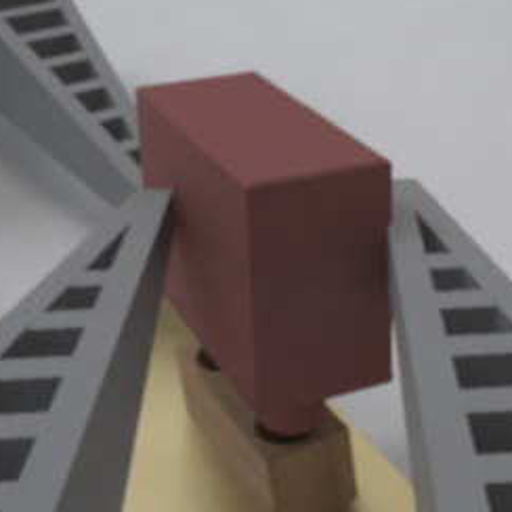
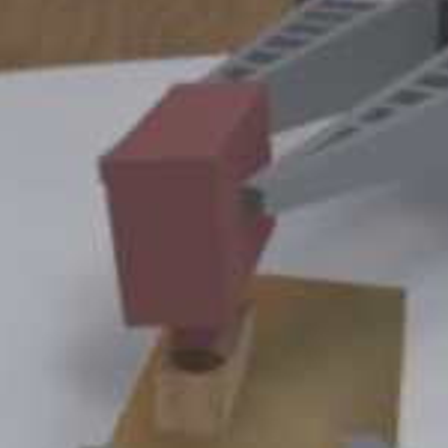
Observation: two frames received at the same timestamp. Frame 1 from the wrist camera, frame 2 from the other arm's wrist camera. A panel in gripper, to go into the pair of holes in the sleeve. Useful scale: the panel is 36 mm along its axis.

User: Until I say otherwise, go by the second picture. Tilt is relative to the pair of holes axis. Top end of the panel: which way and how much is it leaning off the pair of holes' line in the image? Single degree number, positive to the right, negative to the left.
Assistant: -7°
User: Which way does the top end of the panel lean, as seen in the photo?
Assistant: Left
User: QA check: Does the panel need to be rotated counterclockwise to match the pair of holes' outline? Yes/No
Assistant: Yes
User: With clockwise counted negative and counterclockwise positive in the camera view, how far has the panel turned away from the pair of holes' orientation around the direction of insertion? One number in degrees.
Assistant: -3°
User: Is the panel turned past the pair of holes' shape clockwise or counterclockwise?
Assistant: clockwise
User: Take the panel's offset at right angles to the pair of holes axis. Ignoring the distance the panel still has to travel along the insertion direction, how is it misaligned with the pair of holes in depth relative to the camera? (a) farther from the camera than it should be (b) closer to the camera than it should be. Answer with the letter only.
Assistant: a
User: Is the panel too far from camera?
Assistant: Yes
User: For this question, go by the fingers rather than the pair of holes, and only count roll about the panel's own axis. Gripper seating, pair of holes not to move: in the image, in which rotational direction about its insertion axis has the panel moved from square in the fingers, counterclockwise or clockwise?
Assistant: Counterclockwise
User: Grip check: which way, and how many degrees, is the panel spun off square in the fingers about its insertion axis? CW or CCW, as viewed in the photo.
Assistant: CCW 24°
